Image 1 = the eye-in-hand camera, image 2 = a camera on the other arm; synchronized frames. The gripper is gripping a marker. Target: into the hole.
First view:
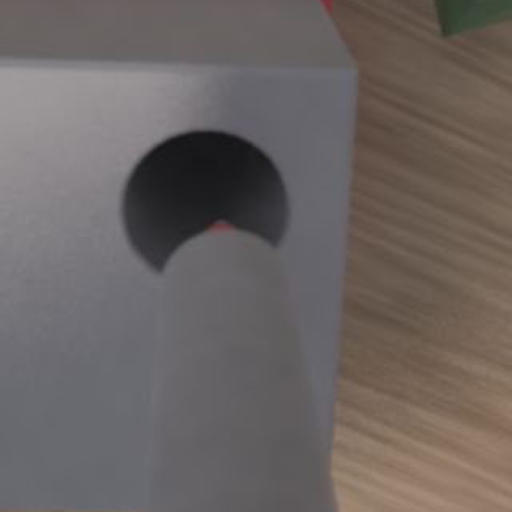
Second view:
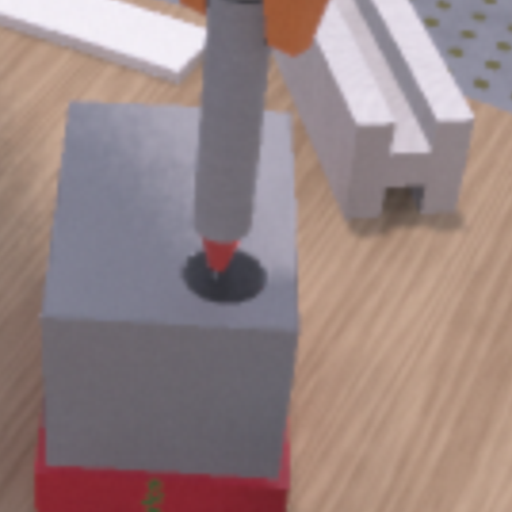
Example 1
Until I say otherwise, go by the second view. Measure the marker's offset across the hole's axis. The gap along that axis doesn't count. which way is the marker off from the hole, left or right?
left
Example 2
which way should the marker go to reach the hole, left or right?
right
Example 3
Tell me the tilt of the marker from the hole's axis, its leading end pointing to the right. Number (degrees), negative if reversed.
-1
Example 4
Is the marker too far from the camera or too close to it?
Too close to the camera, by 1.8 mm.
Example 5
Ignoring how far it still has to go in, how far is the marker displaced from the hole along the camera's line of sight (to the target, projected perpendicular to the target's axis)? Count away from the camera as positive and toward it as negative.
-1.8 mm
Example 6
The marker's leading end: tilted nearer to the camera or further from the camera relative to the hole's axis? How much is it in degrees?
1 degree further
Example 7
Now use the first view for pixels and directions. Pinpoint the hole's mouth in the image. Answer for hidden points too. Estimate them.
(205, 210)
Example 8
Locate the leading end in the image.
(220, 225)
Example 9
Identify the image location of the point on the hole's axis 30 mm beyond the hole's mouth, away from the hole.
(204, 344)
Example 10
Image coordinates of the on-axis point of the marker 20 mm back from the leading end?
(226, 306)
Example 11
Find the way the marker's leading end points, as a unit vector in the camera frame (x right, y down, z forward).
[-0.06, -0.23, 0.97]
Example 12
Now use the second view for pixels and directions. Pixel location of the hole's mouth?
(224, 274)
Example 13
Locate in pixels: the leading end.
(216, 278)
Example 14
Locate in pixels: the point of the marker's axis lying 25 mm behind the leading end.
(224, 193)
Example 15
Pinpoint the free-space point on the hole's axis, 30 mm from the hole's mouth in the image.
(232, 169)
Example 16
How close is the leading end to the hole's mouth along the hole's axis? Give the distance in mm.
0.2 mm
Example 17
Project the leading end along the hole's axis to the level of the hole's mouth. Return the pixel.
(216, 278)
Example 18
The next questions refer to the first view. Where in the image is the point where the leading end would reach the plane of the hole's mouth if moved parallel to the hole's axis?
(220, 225)
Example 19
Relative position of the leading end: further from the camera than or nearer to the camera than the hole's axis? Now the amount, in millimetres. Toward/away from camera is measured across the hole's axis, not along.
1.8 mm further
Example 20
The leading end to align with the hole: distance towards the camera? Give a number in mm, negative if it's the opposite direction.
+1.8
